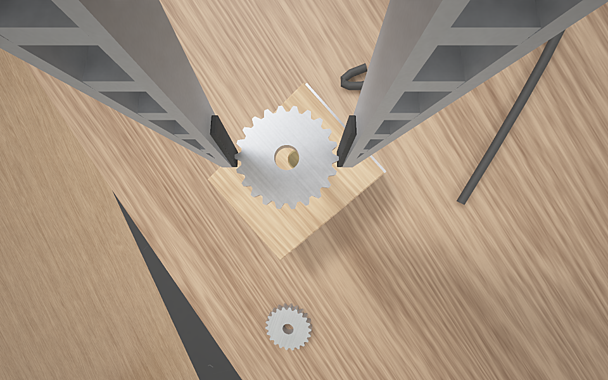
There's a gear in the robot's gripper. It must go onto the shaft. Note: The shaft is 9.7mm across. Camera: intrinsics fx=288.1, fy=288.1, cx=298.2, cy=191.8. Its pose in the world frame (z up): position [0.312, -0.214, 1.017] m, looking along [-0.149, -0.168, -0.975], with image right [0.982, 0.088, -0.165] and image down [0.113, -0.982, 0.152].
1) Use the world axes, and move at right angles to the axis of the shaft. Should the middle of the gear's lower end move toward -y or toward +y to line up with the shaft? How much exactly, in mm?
-y, 1 mm

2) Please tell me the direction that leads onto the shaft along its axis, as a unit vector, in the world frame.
[0.00, 0.00, -1.00]

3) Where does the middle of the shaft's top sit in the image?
x=297, y=159

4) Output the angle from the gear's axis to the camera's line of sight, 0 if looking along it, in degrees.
7°

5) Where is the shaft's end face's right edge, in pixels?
x=305, y=159

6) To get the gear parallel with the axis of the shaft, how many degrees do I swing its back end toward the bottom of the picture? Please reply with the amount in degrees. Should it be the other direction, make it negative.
+9

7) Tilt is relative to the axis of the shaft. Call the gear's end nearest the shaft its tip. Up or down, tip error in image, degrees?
Down 9°

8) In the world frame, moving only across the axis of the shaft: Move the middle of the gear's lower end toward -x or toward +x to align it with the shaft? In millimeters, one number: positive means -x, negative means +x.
-1

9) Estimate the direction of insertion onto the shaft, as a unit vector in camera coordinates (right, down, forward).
[0.17, -0.15, 0.97]

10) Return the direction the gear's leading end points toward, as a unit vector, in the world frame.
[-0.15, -0.17, -0.97]

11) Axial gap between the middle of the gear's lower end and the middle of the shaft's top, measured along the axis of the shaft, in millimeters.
Hard to tell from nearly end-on: probably 7 to 22 mm. A side view would settle it.

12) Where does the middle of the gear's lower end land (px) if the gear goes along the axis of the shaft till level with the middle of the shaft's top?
x=295, y=158

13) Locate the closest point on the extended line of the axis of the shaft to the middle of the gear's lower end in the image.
x=289, y=161

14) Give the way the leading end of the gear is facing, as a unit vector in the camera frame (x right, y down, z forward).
[0.00, 0.00, 1.00]

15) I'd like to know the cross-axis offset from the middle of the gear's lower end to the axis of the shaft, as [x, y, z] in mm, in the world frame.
[1.1, -0.7, 0.0]

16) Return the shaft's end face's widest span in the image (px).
17 px

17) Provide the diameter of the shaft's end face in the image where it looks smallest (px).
17 px

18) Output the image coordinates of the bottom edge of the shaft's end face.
x=297, y=168

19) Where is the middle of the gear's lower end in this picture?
x=287, y=159

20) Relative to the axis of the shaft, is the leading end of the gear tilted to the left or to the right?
Left

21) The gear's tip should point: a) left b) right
b

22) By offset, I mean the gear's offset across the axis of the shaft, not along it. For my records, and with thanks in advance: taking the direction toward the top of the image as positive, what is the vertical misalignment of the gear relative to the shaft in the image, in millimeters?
+1 mm

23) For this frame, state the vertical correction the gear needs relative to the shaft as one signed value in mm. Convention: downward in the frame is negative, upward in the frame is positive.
-1 mm
